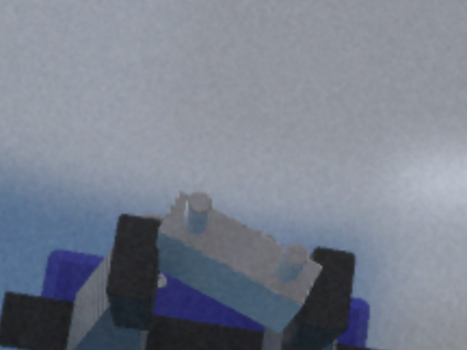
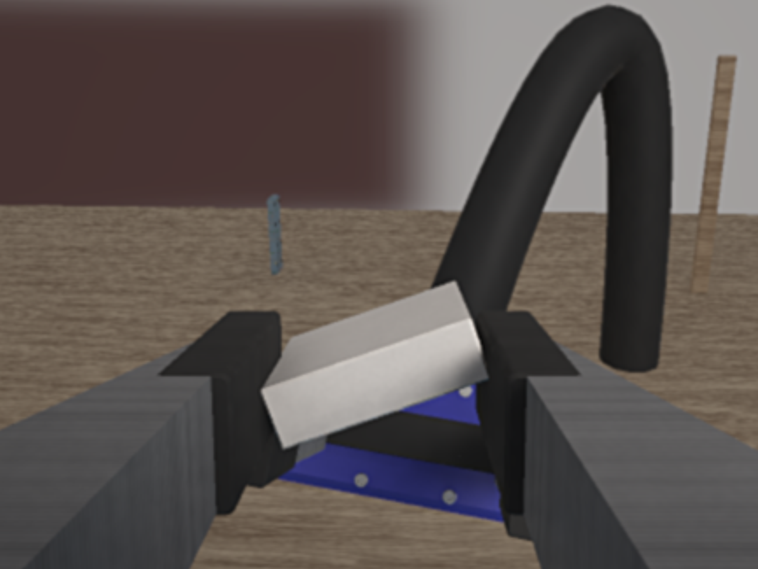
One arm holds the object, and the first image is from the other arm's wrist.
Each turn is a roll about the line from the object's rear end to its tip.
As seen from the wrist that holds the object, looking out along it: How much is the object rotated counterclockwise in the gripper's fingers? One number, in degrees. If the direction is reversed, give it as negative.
19.4
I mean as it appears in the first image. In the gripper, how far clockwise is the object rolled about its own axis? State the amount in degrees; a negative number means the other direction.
19.4
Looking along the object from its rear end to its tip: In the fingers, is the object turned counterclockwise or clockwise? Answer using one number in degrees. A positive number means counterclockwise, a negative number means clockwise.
19.4
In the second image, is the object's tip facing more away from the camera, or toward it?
Away
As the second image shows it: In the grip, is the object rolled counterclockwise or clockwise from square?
Counterclockwise
